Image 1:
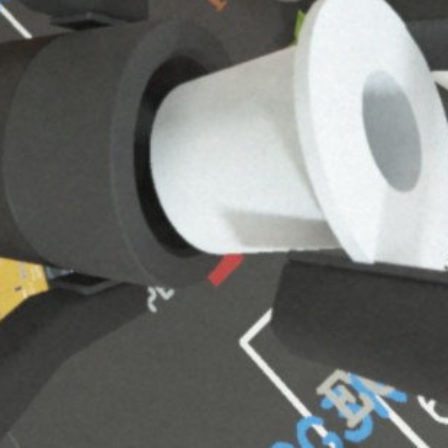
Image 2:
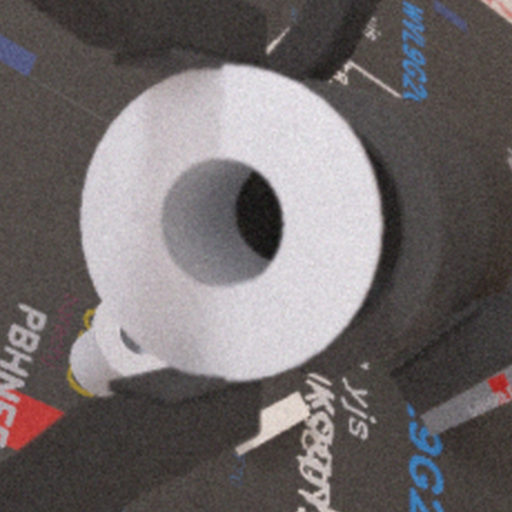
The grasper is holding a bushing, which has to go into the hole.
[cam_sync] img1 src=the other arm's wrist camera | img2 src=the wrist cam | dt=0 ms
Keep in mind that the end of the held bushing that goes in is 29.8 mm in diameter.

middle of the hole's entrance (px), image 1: [193, 151]
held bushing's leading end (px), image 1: [212, 164]
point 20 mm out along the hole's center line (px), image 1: [303, 153]
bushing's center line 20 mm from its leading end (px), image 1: [316, 144]
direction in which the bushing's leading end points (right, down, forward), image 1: [-0.65, 0.21, 0.73]
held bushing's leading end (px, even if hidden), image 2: [284, 211]
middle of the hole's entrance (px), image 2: [299, 226]
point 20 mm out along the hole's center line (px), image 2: [232, 231]
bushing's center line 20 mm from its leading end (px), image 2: [247, 218]
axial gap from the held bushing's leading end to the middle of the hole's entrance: 4.7 mm
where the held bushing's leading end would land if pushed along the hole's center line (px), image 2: [298, 211]
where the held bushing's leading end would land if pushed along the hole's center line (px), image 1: [189, 164]
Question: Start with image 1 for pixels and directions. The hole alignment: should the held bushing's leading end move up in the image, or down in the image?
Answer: up
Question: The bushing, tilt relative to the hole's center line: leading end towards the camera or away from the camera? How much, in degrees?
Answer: 12 degrees away
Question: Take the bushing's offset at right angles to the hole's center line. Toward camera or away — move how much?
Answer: 1.4 mm away from the camera.
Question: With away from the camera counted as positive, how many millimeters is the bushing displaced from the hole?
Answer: -1.4 mm
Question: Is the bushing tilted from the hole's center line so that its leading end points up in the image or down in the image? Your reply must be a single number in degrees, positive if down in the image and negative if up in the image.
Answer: 10
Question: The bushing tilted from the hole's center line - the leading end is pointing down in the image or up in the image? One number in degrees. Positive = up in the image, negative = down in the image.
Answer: -10
